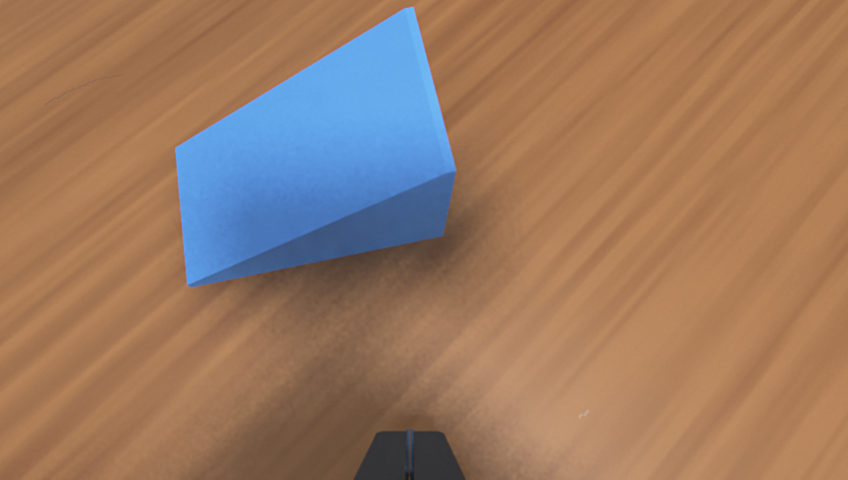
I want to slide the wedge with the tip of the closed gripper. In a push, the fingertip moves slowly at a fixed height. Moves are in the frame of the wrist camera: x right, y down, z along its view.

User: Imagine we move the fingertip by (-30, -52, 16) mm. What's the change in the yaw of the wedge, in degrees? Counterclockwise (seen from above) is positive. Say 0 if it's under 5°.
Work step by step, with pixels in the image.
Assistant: The push goes from (410, 438) to (298, 217).
In the image, it goes mostly up.
The center of mass is at (336, 164).
The push's line passes left of the center of mass.
Pushing up, left of the center of mass, turns it clockwise.
Answer: -16

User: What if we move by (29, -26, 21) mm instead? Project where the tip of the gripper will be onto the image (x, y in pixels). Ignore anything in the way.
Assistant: (519, 315)
